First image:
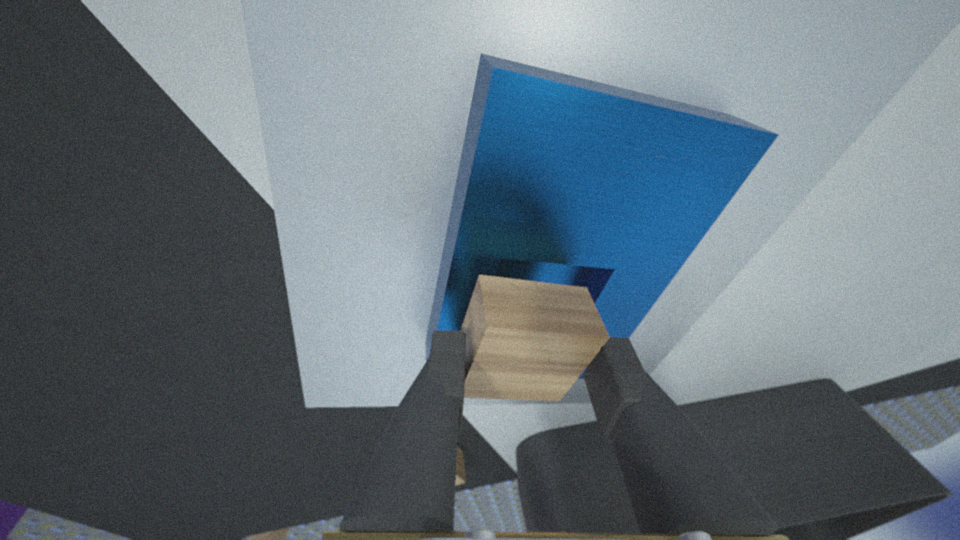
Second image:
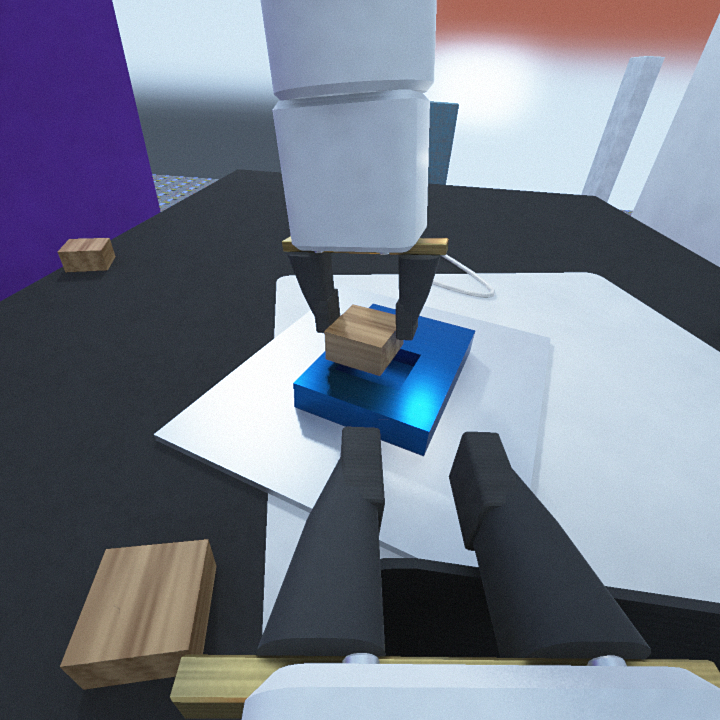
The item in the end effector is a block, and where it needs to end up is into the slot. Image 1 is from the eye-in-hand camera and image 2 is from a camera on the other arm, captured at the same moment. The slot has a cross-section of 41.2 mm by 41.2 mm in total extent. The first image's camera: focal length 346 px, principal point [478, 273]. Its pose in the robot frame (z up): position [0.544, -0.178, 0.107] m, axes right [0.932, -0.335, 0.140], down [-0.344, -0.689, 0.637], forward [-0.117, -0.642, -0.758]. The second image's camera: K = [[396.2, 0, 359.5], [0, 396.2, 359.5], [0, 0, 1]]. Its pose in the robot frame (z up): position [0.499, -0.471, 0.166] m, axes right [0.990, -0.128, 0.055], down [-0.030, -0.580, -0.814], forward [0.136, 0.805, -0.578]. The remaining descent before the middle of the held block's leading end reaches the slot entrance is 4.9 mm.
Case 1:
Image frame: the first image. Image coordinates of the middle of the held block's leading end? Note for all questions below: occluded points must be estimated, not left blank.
[516, 318]
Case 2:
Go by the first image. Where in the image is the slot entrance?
[539, 308]
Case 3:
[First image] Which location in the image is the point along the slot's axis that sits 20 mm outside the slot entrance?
[556, 353]
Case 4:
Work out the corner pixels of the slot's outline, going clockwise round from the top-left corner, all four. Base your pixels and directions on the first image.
[500, 258], [615, 269], [569, 346], [472, 343]
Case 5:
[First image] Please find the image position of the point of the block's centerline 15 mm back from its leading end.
[525, 355]
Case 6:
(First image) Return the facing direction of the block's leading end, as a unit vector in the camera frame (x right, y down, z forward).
[-0.10, -0.67, 0.73]
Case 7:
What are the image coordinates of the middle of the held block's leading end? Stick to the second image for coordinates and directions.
[365, 351]
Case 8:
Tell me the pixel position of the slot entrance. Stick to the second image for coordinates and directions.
[379, 361]
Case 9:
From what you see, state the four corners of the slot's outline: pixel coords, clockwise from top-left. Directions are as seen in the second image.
[363, 337], [421, 354], [398, 390], [335, 369]
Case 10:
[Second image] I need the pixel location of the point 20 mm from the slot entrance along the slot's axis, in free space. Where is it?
[382, 334]
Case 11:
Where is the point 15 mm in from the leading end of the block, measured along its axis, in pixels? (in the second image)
[365, 331]
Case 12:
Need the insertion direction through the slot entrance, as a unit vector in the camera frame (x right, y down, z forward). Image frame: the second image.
[-0.05, 0.81, 0.58]
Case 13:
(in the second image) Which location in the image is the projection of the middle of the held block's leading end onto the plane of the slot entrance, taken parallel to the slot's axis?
[365, 358]
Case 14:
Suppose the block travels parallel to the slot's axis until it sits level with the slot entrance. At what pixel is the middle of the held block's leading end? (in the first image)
[513, 308]
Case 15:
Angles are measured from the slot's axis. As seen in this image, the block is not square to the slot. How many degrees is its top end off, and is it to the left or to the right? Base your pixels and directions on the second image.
3 degrees, to the left
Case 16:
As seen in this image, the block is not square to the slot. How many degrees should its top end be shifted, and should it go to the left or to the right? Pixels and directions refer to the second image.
3 degrees, to the right
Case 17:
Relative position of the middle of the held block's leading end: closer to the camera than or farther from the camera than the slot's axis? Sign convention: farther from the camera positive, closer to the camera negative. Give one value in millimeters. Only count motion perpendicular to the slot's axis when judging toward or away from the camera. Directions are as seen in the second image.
2.7
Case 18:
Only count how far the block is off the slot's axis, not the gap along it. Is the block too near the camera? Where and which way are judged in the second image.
No
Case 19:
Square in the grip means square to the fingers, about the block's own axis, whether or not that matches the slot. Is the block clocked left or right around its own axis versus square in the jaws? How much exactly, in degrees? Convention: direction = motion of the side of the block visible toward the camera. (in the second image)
10° left
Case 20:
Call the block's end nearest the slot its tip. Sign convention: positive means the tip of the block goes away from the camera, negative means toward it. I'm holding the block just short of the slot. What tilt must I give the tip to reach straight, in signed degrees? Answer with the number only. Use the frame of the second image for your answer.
-2
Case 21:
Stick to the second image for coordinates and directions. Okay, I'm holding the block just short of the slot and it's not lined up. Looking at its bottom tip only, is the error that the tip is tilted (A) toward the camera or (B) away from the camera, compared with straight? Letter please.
B
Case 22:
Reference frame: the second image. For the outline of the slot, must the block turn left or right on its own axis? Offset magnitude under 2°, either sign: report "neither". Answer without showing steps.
neither
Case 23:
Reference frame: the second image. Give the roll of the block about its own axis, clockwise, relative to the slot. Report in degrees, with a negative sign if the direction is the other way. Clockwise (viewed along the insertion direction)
1
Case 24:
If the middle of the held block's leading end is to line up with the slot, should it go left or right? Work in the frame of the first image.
right
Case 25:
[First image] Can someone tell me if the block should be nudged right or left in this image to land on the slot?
It should be nudged right.
